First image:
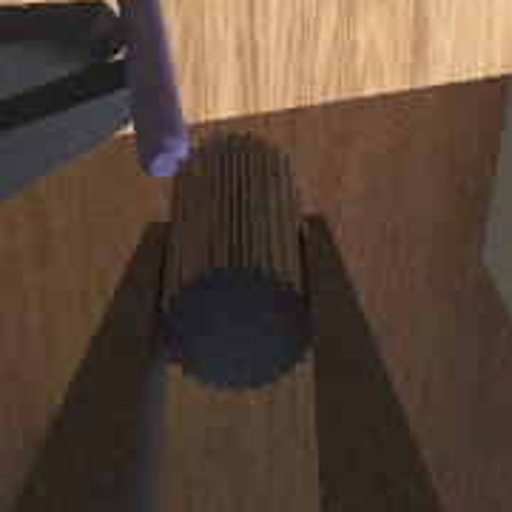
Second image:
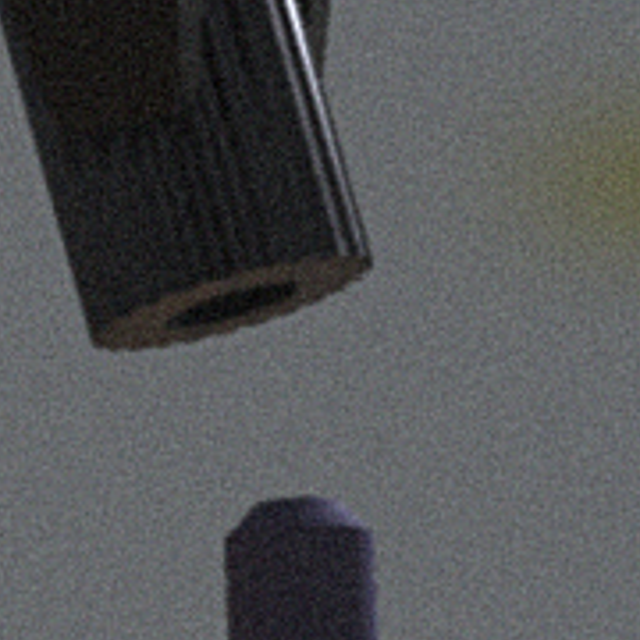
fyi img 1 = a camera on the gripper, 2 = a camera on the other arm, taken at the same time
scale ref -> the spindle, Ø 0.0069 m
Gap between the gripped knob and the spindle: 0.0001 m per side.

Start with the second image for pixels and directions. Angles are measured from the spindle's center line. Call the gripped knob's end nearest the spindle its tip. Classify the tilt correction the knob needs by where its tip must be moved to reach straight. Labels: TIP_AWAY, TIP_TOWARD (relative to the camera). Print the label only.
TIP_TOWARD
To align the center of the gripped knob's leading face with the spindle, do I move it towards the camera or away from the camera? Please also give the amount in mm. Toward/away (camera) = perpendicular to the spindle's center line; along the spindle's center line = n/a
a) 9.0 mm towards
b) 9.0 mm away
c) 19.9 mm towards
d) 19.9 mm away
a
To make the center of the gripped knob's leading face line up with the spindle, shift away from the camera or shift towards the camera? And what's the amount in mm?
Towards, 9.0 mm
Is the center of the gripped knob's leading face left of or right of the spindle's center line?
Left
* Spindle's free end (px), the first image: (166, 165)
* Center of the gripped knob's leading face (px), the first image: (235, 187)
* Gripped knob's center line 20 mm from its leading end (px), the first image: (236, 305)
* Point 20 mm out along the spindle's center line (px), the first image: (187, 289)
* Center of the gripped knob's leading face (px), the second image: (233, 305)
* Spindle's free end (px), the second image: (297, 504)
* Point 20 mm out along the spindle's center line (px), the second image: (278, 83)
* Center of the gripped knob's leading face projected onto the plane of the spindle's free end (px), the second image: (242, 536)
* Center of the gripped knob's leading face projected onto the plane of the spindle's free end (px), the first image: (218, 120)
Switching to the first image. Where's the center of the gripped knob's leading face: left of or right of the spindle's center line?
Right
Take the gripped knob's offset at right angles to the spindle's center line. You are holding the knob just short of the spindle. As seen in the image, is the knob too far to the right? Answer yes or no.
Yes
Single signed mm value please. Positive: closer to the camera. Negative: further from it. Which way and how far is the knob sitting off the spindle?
5.3
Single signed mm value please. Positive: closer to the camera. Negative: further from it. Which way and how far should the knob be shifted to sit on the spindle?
-5.3
